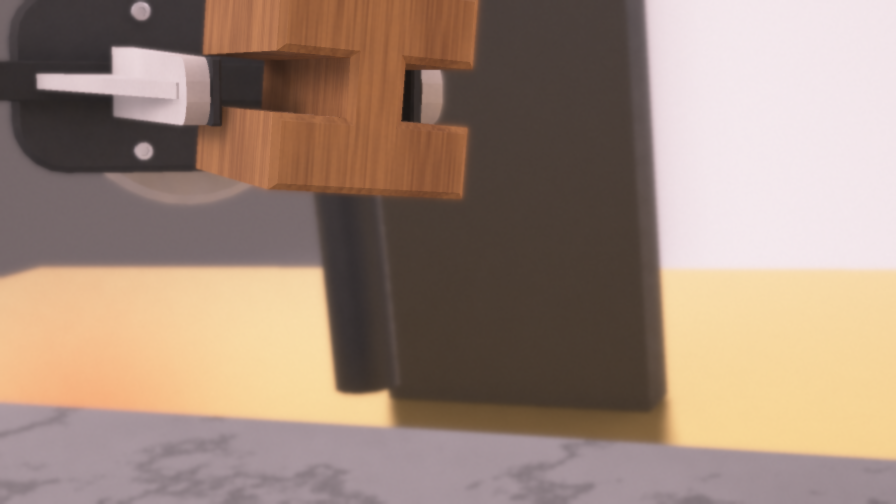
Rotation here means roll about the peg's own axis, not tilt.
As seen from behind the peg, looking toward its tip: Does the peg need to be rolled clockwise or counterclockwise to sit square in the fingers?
clockwise

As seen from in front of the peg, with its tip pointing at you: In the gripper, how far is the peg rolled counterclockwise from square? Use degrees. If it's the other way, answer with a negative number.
-4

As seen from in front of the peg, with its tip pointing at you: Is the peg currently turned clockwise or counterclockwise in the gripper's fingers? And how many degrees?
4° clockwise
